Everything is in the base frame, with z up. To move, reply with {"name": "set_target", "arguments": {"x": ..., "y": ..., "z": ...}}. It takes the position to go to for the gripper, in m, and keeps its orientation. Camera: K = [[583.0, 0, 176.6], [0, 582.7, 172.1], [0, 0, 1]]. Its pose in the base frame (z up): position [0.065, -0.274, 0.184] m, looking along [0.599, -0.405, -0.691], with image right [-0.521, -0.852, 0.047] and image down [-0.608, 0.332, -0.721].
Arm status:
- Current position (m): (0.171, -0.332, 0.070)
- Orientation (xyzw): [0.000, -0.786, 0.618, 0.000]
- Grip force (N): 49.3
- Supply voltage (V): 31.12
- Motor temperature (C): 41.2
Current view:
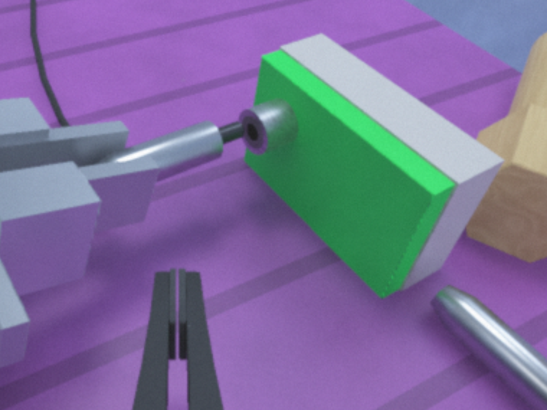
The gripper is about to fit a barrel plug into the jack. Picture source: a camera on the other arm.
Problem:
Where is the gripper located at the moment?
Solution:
(0.171, -0.332, 0.070)

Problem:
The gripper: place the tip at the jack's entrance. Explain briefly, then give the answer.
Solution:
Now at (0.171, -0.332, 0.070)
Move by (-0.003, -0.002, 0.000)
x: 0.171 - 0.003 = 0.168
y: -0.332 - 0.002 = -0.334
z: 0.070 + 0.000 = 0.070
Final answer: {"name": "set_target", "arguments": {"x": 0.168, "y": -0.334, "z": 0.070}}
